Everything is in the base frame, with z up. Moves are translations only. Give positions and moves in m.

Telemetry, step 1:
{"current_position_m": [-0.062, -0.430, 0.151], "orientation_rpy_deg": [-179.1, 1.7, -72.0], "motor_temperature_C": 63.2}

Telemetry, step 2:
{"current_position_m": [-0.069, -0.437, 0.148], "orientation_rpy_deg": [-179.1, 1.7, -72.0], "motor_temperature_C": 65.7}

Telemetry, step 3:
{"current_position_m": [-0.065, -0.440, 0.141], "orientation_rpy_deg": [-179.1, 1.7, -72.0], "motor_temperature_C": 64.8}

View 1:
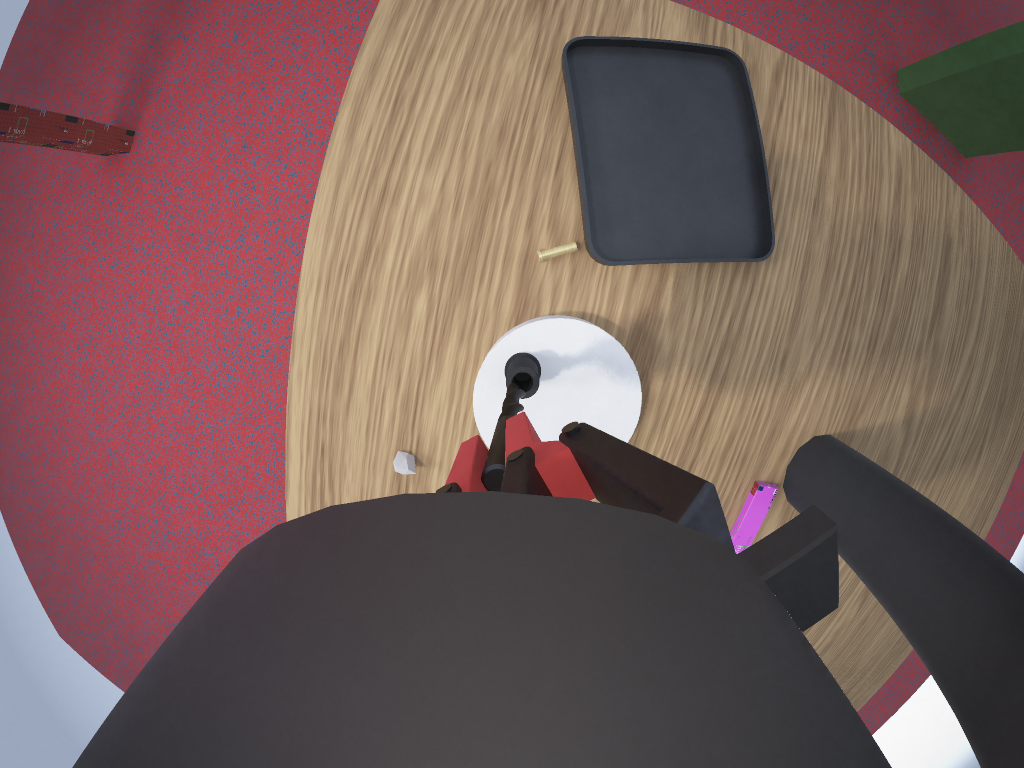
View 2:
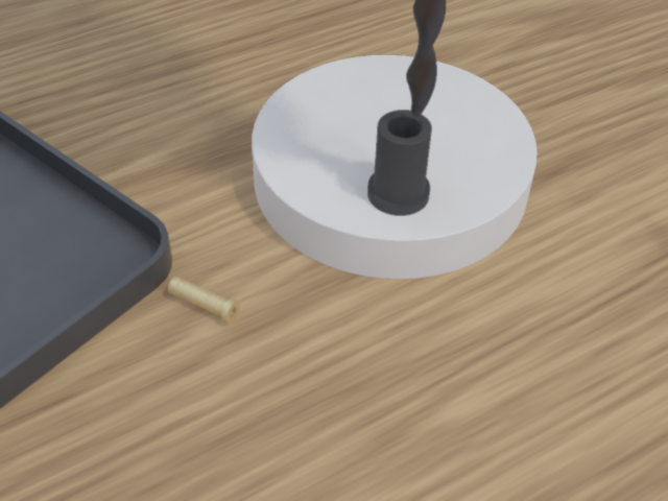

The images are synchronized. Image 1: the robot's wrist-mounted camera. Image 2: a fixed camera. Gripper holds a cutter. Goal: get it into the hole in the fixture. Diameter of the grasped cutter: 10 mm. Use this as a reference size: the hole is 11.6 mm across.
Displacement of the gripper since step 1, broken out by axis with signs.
[-0.003, -0.010, -0.010]
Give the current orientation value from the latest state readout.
[-179.1, 1.7, -72.0]
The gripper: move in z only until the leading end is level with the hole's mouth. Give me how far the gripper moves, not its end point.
[0.000, 0.000, -0.009]
